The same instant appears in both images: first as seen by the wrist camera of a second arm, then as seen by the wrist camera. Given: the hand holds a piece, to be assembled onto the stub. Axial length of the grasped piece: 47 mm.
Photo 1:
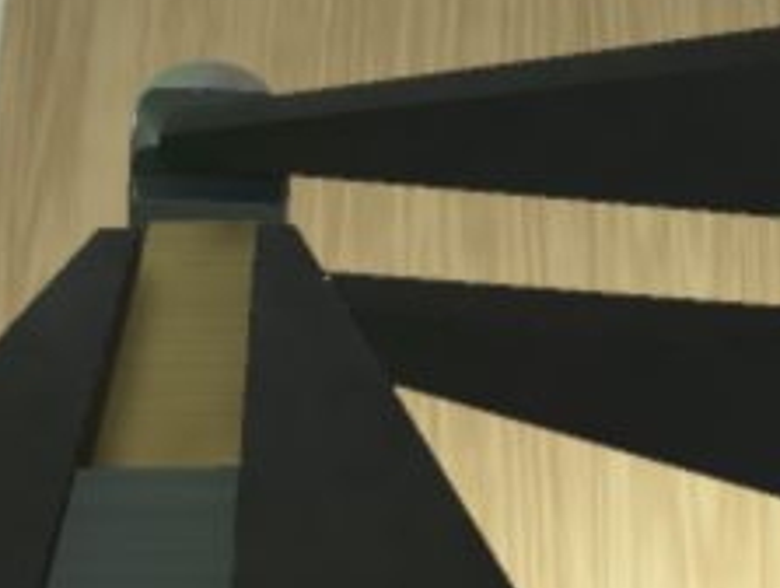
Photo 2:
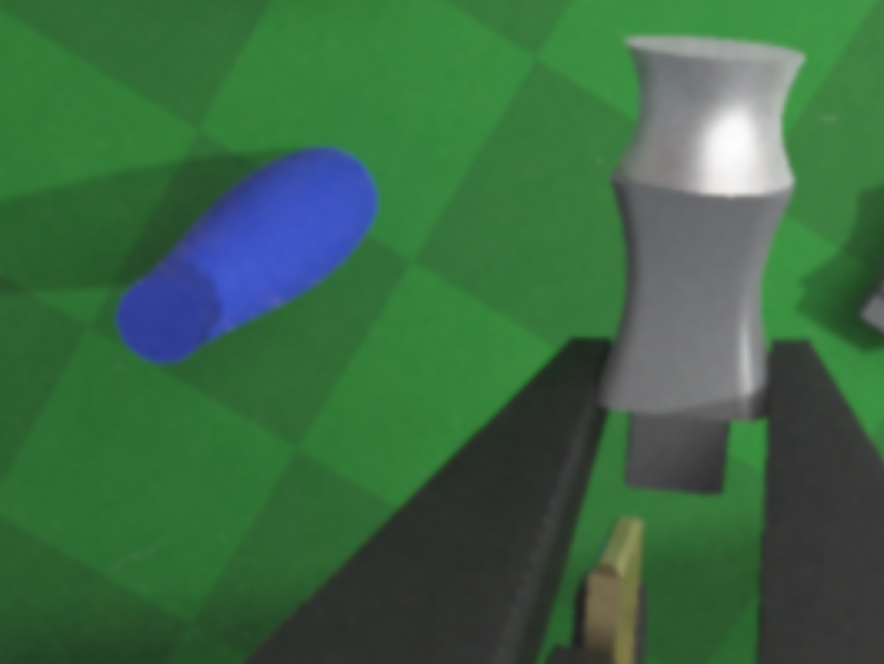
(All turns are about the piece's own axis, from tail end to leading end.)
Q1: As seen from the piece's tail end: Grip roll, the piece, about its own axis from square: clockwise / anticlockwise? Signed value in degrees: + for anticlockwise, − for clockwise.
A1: 0
